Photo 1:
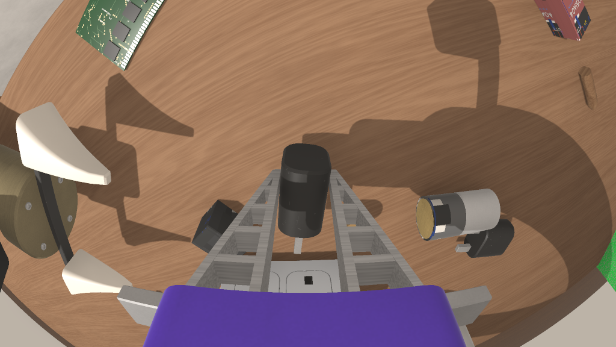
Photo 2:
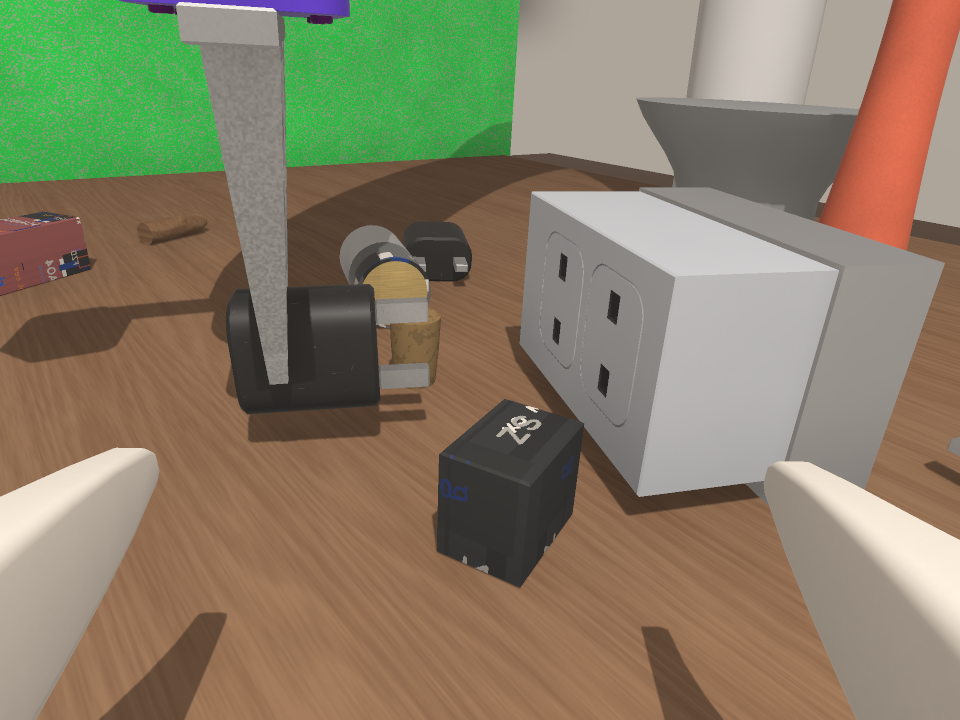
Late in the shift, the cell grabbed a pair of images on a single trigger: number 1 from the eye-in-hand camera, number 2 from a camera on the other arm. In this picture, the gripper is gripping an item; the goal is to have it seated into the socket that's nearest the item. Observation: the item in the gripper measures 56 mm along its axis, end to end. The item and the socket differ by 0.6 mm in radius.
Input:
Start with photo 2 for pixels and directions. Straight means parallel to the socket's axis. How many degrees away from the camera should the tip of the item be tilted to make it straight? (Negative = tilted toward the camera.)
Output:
6°
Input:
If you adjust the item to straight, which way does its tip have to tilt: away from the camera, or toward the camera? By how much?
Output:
Away from the camera, 6 degrees
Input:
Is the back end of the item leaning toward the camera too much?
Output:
No
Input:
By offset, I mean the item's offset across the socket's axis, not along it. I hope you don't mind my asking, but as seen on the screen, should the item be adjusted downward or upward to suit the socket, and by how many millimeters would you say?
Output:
Upward, 11.4 mm
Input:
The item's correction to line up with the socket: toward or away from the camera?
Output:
Away
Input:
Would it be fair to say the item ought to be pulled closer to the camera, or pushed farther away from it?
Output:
pushed
